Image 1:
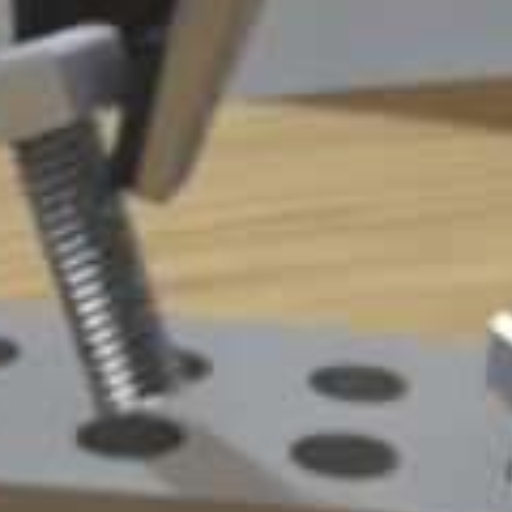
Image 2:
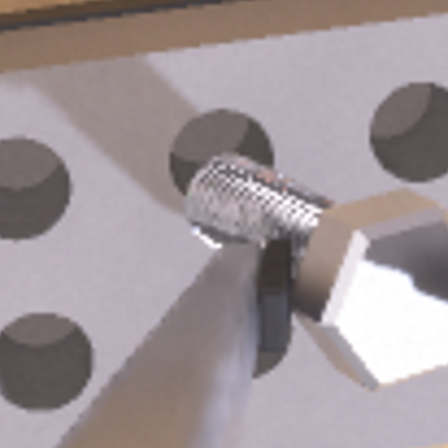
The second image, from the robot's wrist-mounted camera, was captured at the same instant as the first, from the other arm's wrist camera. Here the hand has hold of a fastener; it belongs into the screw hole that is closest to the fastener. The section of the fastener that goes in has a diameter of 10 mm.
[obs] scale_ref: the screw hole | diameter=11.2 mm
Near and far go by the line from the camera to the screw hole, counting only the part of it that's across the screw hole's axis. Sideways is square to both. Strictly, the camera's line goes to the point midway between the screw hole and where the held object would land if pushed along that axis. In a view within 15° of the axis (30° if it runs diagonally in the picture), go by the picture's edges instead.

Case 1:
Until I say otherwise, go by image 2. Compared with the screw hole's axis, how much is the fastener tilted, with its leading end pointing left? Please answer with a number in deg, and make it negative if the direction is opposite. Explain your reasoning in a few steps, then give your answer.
Leading end at (224, 197)
30 mm back along its center line: (369, 277)
If it were straight, that would be at (261, 285)
The difference has a component of 103.5 px right
At about 10.88 px/mm, that's 103.5 / 10.88 = 9.5 mm
Its back end leans asin(9.5 / 30) = 18° that way, so its leading end points left
Answer: 18

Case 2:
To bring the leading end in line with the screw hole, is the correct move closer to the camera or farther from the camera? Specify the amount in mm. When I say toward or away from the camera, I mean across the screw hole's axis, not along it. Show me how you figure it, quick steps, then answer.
Image 2: leading end at (224, 197), screw hole at (221, 160)
Image 1: leading end at (139, 399), screw hole at (129, 436)
Let g be the gap along the axis, d the offset away from image 2's camera, and s the offset to the right in image 2
s ≈ -1.3 mm
In image 2 it looks 3.7 mm out along the axis: 0.27 g + 0.96 d + 0.01 s = 3.7
In image 1 it looks 3.7 mm out along the axis: 0.91 g + 0.41 d - 0.04 s = 3.7
Solving: g = 2.6 mm, d = 3.1 mm
Answer: 3.1 mm closer

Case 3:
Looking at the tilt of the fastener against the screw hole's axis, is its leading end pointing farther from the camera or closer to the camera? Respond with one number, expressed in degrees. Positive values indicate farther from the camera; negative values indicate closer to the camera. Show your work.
Leading end at (224, 197)
30 mm back along its center line: (369, 277)
If it were straight, that would be at (261, 285)
The difference has a component of 43.3 px farther from the camera
At about 10.3 px/mm, that's 43.3 / 10.3 = 4.2 mm
Its back end leans asin(4.2 / 30) = 8° that way, so its leading end points closer to the camera
Answer: -8

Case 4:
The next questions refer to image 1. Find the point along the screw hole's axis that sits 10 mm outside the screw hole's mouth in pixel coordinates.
(132, 343)

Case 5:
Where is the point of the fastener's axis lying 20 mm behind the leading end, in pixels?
(79, 215)

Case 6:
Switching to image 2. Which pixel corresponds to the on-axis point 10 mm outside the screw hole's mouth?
(232, 184)

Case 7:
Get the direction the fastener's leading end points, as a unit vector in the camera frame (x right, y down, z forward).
[-0.49, -0.16, 0.86]

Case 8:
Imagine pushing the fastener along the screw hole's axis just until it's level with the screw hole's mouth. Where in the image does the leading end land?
(222, 191)

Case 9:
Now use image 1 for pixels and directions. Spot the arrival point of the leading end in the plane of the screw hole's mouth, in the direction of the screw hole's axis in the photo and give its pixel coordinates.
(139, 423)

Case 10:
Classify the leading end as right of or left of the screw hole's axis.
right

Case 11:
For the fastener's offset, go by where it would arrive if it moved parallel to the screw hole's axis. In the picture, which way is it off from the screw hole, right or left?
right

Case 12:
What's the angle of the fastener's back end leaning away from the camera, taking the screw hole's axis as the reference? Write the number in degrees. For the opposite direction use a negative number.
6

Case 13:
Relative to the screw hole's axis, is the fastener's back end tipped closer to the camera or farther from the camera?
farther

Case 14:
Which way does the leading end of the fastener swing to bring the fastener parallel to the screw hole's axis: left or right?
left

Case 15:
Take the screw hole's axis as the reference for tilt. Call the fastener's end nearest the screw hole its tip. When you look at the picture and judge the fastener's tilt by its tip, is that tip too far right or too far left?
The tip is too far right.
